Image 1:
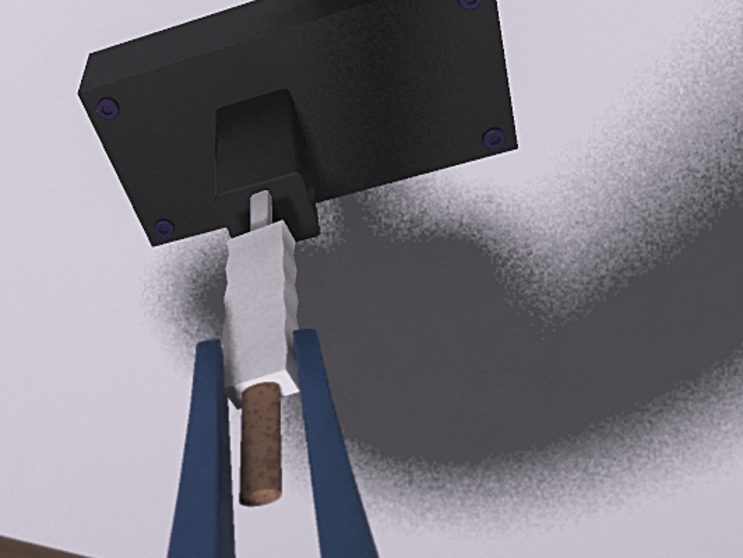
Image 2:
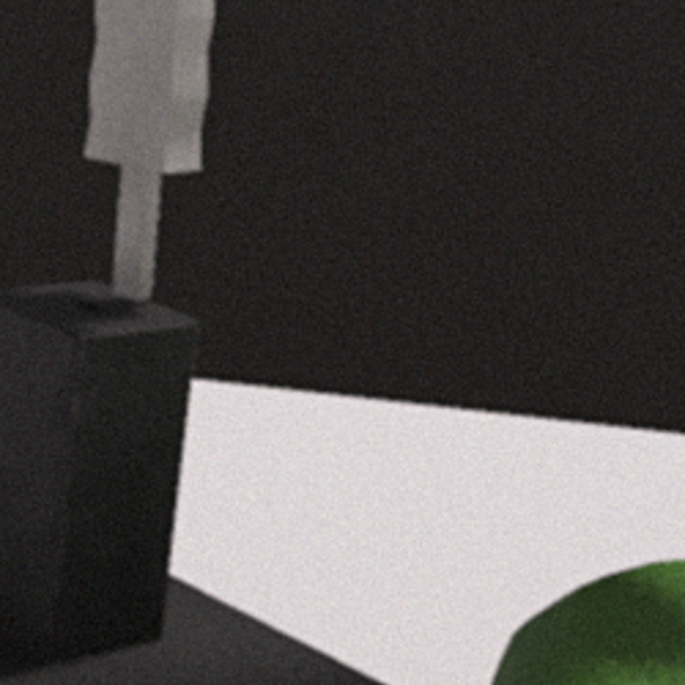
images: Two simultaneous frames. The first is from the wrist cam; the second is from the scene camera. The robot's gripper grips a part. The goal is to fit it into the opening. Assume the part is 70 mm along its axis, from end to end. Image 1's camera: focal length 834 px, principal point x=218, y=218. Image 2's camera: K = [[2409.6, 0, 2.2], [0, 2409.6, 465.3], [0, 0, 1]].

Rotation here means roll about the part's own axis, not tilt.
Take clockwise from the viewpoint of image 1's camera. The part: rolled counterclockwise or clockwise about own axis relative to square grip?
Counterclockwise
